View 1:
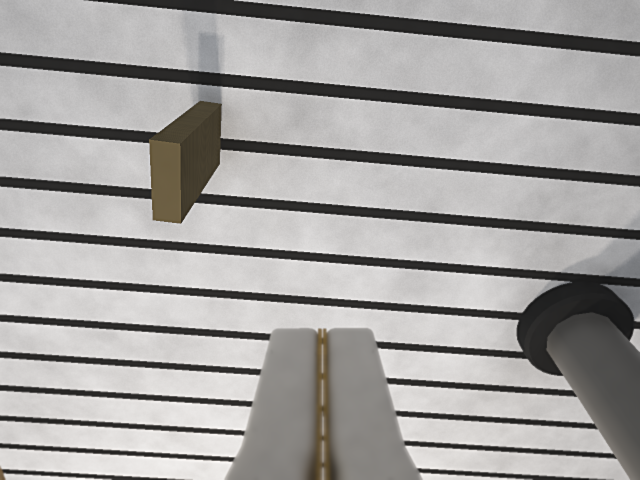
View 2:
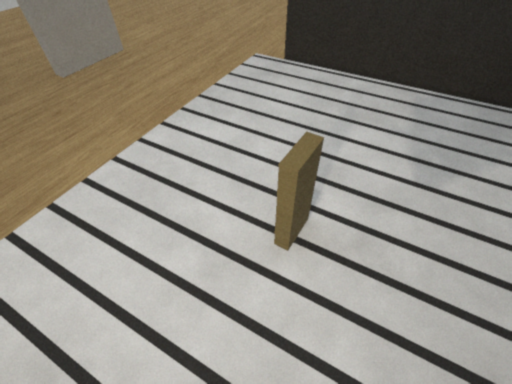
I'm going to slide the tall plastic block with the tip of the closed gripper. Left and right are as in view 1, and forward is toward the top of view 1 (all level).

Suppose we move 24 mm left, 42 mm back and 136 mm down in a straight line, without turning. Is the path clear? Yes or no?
Yes
